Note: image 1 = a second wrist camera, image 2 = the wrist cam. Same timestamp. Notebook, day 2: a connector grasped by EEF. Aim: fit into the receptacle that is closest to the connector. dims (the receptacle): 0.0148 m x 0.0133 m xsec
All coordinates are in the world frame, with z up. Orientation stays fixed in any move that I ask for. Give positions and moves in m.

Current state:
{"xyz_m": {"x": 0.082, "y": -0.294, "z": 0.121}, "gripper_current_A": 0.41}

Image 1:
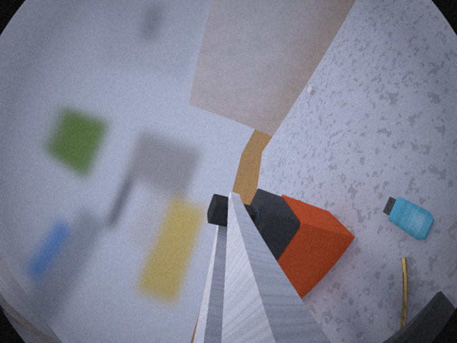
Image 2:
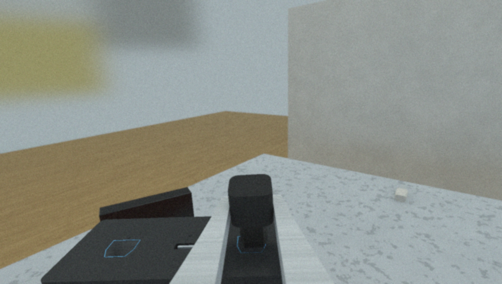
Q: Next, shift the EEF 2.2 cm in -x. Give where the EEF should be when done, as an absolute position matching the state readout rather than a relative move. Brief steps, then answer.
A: Now at {"x": 0.082, "y": -0.294, "z": 0.121}
Move by {"x": -0.022, "y": 0.000, "z": 0.000}
x: 0.082 - 0.022 = 0.060
y: -0.294 + 0.000 = -0.294
z: 0.121 + 0.000 = 0.121
Answer: {"x": 0.060, "y": -0.294, "z": 0.121}
